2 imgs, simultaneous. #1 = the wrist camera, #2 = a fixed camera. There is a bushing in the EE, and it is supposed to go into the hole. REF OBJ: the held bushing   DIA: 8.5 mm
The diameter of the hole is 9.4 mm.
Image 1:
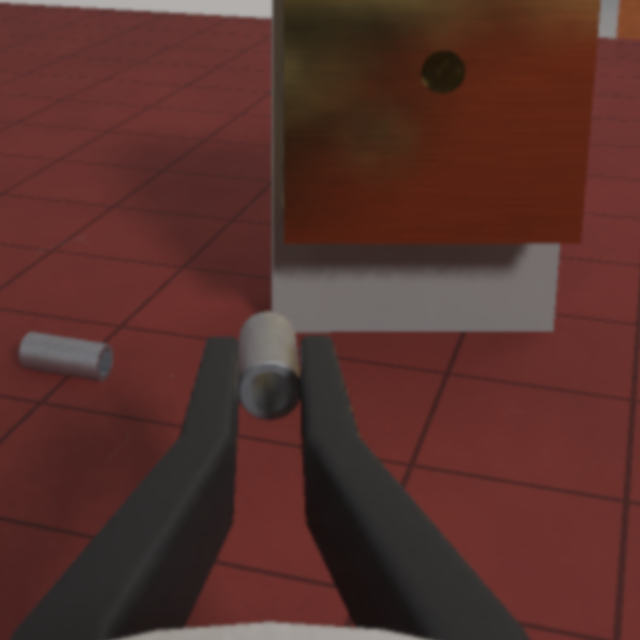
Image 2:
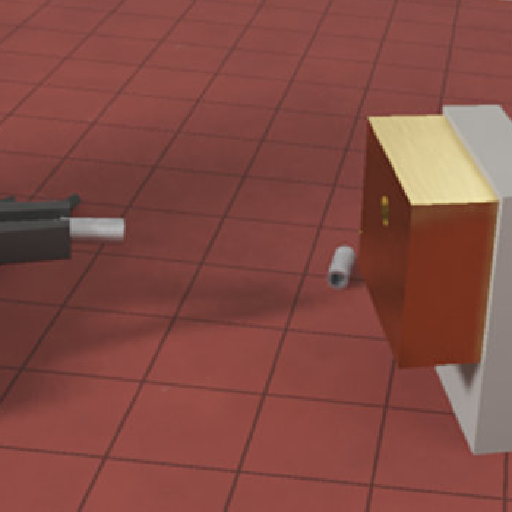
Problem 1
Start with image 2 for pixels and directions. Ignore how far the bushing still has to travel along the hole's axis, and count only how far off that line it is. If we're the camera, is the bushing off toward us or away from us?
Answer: away from us
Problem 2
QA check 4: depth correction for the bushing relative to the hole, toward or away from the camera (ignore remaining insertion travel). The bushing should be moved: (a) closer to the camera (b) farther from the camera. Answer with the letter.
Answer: a
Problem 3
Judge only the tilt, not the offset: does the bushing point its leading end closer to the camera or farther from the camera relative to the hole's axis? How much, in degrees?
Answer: 3 degrees farther
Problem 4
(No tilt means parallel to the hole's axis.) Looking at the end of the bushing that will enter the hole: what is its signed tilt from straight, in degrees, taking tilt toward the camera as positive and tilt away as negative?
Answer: -3°
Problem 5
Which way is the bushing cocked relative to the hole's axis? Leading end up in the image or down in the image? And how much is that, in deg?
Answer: 4 degrees down
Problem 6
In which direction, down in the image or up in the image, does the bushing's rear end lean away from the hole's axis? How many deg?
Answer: 4 degrees up
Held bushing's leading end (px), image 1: (267,338)
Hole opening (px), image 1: (443,72)
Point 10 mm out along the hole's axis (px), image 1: (450,83)
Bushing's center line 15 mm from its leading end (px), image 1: (269,377)
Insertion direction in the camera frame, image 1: [-0.01, -0.30, 0.95]
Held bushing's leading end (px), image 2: (122,231)
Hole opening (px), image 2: (385,210)
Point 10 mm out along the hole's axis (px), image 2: (354,211)
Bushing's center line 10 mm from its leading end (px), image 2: (91,231)
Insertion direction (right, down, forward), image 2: [0.96, -0.02, 0.29]
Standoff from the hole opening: 80.3 mm
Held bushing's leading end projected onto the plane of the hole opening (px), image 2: (358,221)
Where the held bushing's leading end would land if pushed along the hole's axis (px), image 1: (267,176)
